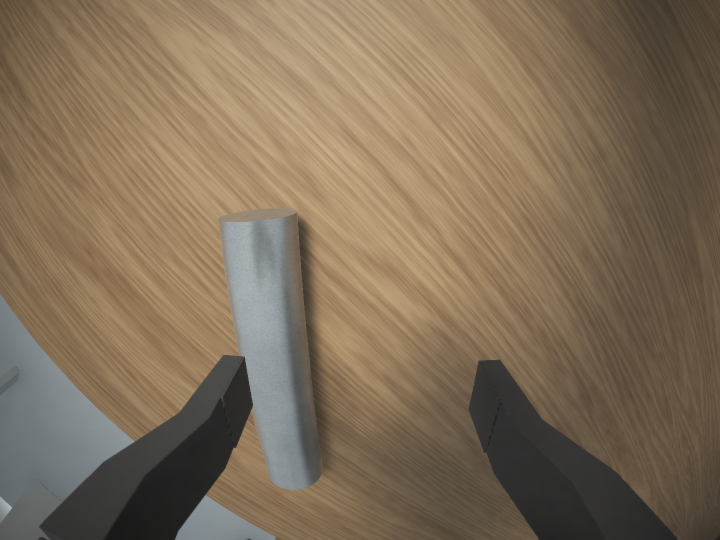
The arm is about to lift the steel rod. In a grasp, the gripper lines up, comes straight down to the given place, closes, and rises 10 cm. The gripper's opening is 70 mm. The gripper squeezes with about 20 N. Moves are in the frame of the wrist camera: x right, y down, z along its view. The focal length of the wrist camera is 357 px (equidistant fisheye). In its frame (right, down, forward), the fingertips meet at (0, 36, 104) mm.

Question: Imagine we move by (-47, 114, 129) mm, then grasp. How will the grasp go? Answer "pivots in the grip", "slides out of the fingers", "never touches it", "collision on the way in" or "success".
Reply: never touches it
